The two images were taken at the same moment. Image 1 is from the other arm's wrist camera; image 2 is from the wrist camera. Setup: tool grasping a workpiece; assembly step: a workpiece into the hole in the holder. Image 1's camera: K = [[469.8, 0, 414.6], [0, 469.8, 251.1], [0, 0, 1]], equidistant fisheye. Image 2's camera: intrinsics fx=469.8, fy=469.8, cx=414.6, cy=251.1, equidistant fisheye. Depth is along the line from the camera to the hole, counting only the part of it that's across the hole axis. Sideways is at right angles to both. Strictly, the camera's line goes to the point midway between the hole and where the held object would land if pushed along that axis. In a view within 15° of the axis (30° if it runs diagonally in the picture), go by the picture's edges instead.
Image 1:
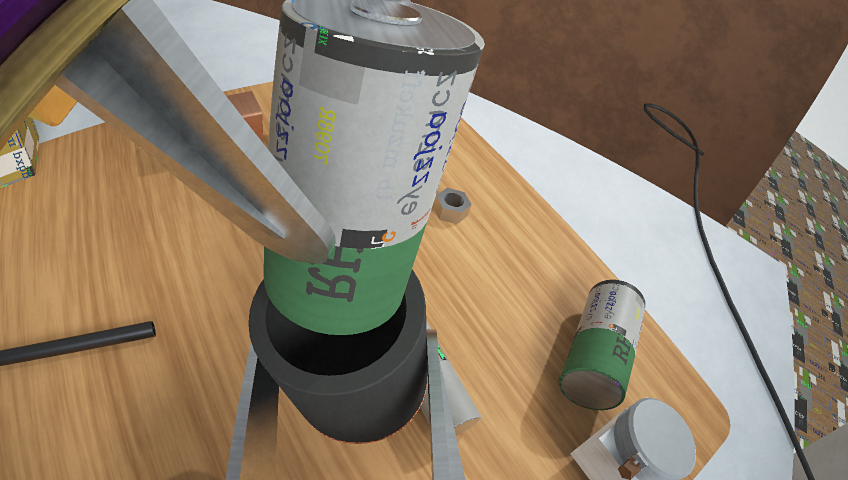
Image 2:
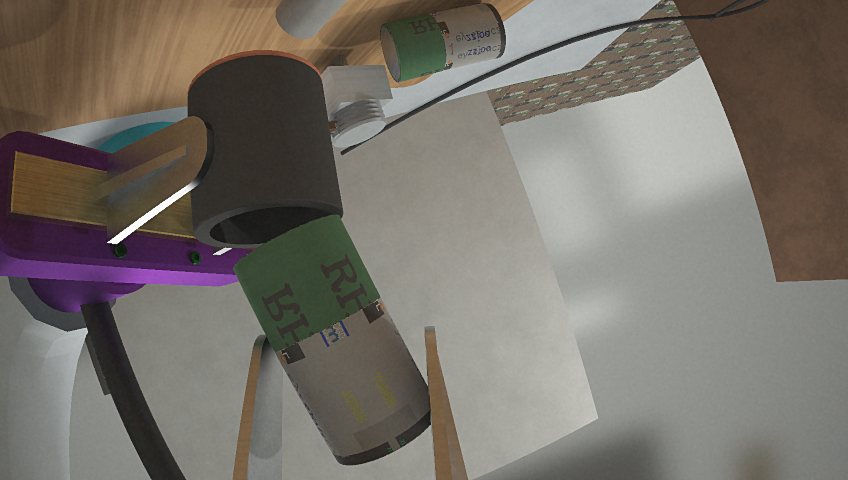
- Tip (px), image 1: [334, 278]
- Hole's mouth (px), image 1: [334, 308]
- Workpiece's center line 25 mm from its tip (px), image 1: [349, 192]
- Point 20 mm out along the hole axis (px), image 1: [317, 259]
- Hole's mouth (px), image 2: [269, 227]
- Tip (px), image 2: [285, 241]
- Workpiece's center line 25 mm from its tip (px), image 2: [326, 322]
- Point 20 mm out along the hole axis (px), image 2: [279, 296]
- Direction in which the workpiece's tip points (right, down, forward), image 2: [-0.46, -0.89, 0.00]
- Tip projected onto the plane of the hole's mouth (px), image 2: [283, 222]
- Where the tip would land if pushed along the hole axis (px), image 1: [338, 291]
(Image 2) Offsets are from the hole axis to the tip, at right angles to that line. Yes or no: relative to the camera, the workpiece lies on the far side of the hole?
No
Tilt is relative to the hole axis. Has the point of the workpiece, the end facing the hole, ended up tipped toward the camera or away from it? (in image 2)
Toward the camera
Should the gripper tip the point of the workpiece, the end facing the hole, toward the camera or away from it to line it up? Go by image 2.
Away from it
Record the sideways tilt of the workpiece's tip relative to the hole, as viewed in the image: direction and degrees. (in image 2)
Left, 18°
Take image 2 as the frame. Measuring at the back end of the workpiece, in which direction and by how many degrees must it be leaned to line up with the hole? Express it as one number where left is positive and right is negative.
+18°
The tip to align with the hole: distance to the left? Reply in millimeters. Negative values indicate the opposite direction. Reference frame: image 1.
2.1
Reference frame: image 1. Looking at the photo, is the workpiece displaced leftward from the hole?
No
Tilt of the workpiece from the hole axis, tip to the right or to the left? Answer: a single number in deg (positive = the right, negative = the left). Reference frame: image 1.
-18
